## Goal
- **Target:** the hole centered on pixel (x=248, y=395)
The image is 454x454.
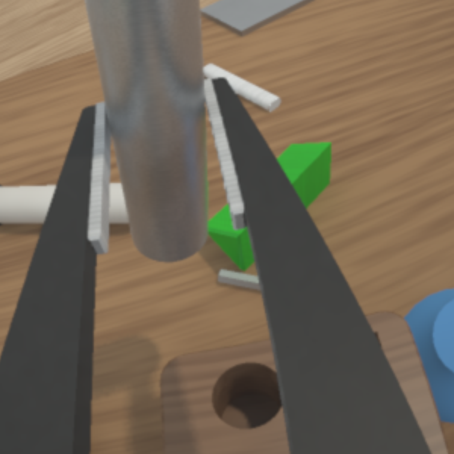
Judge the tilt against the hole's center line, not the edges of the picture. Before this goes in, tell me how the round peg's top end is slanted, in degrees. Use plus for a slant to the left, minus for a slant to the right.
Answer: -7.1°
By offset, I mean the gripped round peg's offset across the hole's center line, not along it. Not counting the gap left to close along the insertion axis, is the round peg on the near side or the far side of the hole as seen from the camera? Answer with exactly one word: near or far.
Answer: far
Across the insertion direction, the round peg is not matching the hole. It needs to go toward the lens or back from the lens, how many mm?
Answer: Toward the lens, 40.5 mm.
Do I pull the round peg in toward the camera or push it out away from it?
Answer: Pull it in toward the camera, 40.5 mm.
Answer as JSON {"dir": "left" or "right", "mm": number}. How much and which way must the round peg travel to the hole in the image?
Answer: {"dir": "right", "mm": 10.5}
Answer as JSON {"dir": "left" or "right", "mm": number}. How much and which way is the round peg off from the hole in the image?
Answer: {"dir": "left", "mm": 10.5}
